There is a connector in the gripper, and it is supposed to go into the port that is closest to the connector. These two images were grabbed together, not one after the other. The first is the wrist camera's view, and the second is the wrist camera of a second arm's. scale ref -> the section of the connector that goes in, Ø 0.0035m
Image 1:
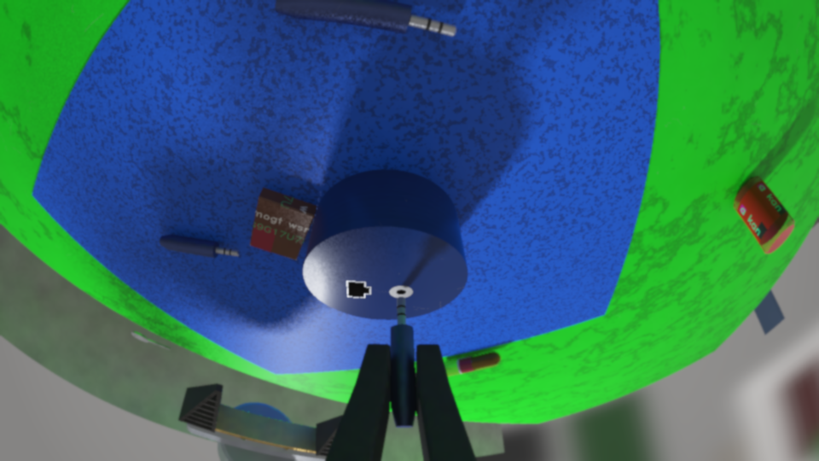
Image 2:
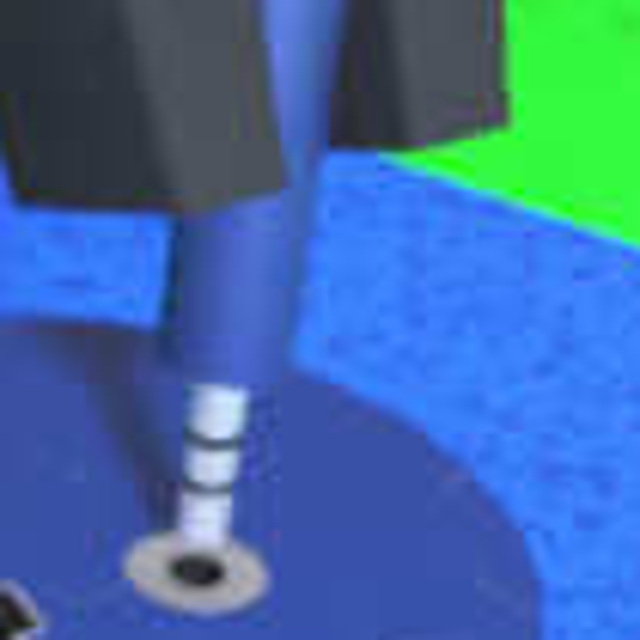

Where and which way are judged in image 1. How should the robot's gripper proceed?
It's lined up and straight, so push it straight in.
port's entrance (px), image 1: (401, 292)
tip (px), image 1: (401, 297)
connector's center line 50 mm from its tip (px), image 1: (404, 422)
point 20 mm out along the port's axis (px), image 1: (402, 336)
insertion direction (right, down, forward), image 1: [-0.04, -0.73, 0.68]
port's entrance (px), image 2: (196, 571)
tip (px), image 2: (200, 537)
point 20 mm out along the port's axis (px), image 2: (231, 309)
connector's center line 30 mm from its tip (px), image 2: (255, 124)
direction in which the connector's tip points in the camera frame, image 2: [-0.08, 0.83, 0.56]
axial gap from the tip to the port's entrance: 2.8 mm
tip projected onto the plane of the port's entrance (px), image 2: (195, 572)
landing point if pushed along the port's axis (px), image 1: (400, 292)
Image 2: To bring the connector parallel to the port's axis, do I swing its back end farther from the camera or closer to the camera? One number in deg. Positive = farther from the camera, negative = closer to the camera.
0.0
